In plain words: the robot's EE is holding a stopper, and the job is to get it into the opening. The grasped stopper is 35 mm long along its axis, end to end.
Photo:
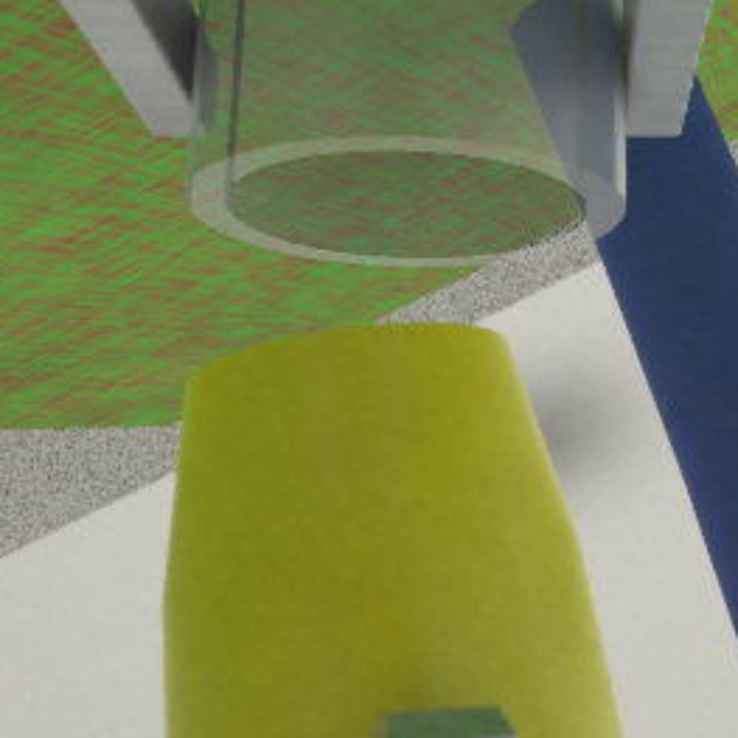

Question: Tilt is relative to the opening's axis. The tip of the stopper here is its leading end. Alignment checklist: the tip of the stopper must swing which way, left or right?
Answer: right
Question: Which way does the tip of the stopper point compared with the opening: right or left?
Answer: Left
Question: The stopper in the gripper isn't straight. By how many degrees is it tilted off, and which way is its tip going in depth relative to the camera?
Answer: 2°, tip away from the camera
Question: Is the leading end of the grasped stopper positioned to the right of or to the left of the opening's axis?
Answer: Left
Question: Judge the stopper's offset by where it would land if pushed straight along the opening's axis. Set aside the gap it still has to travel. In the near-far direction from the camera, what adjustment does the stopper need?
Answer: Move it farther from the camera.
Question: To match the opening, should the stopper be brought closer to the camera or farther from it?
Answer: Farther
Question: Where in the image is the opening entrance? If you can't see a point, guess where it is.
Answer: (408, 210)
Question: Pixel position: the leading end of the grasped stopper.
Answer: (349, 368)
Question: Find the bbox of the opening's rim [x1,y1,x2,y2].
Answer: [225, 151, 586, 257]
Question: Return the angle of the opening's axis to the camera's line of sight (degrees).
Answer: 73
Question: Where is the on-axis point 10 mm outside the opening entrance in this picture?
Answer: (405, 313)
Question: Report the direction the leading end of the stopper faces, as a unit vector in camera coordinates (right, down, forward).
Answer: [-0.16, -0.94, 0.31]
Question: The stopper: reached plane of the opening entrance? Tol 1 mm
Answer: No
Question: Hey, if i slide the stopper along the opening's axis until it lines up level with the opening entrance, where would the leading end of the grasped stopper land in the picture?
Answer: (357, 176)
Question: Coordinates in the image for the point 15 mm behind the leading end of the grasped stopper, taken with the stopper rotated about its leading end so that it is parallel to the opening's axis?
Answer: (342, 549)
